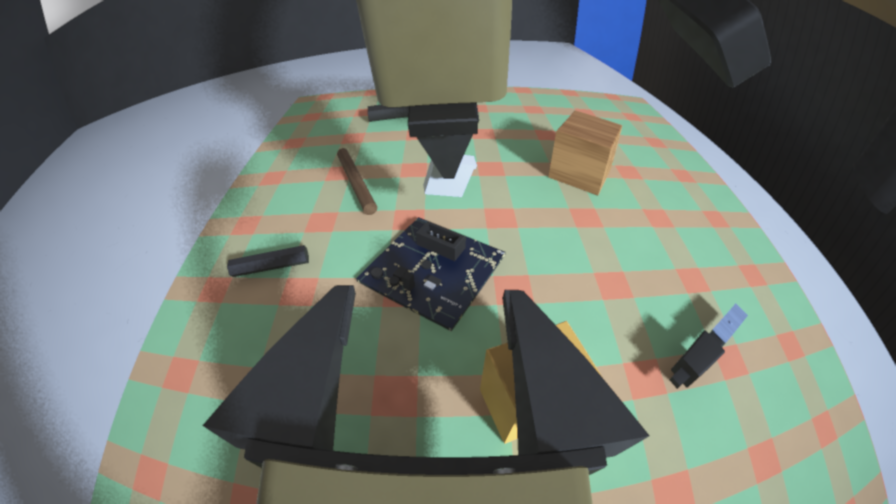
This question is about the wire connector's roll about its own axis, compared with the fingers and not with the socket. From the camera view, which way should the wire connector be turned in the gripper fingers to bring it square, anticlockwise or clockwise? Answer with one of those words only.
clockwise
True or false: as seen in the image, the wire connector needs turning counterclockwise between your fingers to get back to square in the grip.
False
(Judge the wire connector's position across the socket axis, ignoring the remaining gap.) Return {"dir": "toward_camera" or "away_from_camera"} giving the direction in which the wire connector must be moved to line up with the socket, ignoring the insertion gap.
{"dir": "toward_camera"}
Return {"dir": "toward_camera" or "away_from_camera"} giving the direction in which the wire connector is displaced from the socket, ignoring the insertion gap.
{"dir": "away_from_camera"}
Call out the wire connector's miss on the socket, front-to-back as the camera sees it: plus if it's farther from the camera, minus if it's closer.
+4.2 mm
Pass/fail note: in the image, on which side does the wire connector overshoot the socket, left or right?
Right
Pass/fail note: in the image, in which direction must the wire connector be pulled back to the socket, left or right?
Left
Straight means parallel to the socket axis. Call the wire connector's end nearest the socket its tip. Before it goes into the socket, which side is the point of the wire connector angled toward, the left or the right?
It's angled toward the left.
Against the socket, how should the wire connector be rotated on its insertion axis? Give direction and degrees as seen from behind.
Clockwise 42°
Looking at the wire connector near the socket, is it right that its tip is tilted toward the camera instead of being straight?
No
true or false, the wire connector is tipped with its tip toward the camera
false
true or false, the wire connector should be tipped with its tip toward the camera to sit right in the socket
true
